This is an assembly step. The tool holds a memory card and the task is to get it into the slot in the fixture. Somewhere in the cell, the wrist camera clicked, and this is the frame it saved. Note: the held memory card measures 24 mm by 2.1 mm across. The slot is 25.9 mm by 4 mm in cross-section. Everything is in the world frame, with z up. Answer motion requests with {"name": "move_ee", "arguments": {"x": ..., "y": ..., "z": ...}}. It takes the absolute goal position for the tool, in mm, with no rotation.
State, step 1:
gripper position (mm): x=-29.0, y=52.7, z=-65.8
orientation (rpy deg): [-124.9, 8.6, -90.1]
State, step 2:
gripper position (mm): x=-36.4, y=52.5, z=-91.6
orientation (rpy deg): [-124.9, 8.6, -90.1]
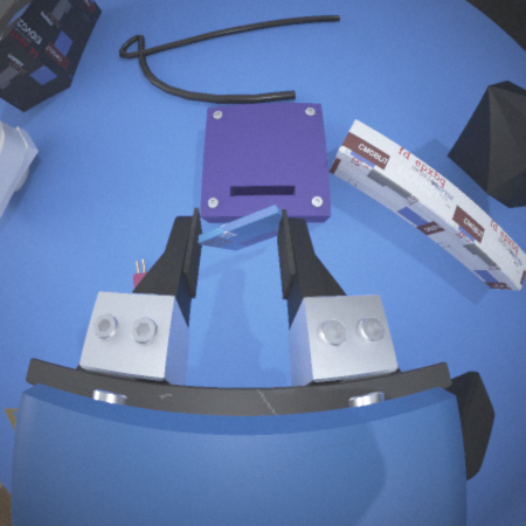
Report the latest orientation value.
[-124.9, 8.6, -90.1]
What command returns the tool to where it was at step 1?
{"name": "move_ee", "arguments": {"x": -29.0, "y": 52.7, "z": -65.8}}
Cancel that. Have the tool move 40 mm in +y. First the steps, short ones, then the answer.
Now at x=-36.4, y=52.5, z=-91.6
Move by x=0.0, y=40.0, z=0.0
x: -36.4 + 0.0 = -36.4
y: 52.5 + 40.0 = 92.5
z: -91.6 + 0.0 = -91.6
So: {"name": "move_ee", "arguments": {"x": -36.4, "y": 92.5, "z": -91.6}}
